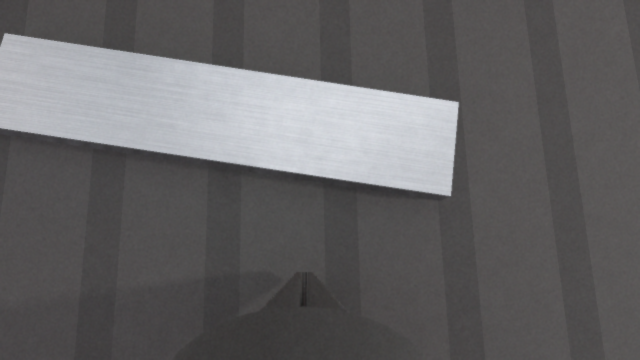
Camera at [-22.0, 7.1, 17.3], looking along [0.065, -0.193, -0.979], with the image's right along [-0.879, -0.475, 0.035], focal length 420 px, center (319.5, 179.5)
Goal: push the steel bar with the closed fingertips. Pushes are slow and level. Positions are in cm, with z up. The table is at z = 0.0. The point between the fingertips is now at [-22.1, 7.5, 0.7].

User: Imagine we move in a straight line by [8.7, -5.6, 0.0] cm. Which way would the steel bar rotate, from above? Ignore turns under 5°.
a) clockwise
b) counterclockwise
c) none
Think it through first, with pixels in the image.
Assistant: The push goes from [304, 276] to [189, 59].
In the image, it goes mostly up.
The center of mass is at [225, 118].
The push's line passes through the center of mass.
Pushing up, through the center of mass, slides it with almost no turn.
Answer: c
